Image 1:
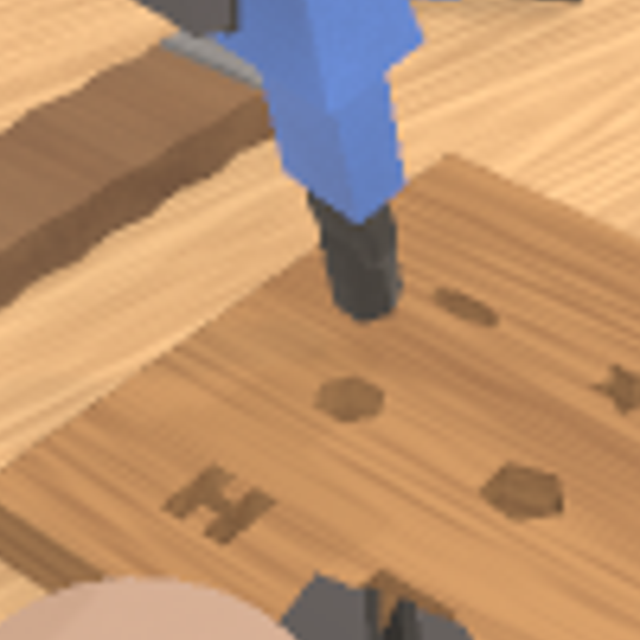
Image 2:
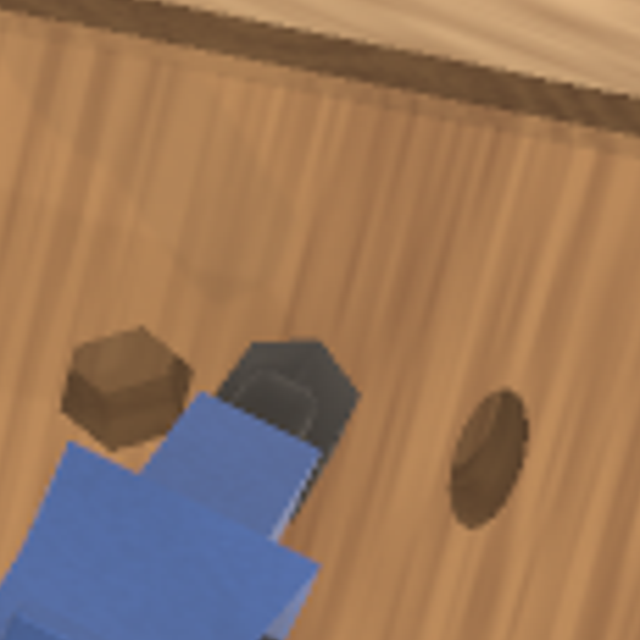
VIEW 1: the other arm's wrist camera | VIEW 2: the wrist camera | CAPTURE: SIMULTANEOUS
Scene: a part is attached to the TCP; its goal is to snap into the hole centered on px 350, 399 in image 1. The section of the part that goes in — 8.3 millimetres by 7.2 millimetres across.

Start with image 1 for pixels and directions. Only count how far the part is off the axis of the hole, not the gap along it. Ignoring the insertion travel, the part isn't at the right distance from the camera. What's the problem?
It's too far from the camera.
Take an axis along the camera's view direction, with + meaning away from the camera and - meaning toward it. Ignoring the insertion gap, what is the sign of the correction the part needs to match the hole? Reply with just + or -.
-
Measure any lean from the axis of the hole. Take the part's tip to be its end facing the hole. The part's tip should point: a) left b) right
a
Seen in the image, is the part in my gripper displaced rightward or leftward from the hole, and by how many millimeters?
Rightward, 1.2 mm
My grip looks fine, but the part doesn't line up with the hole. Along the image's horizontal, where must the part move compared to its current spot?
To the left of it.
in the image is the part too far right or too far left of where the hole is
too far right
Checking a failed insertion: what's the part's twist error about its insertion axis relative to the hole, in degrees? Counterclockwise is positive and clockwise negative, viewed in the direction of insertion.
-9°
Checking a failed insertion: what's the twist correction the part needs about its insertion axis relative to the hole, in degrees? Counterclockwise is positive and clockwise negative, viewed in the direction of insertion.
9°
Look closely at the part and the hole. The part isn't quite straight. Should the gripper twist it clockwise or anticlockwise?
anticlockwise
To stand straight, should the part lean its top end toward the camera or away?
away
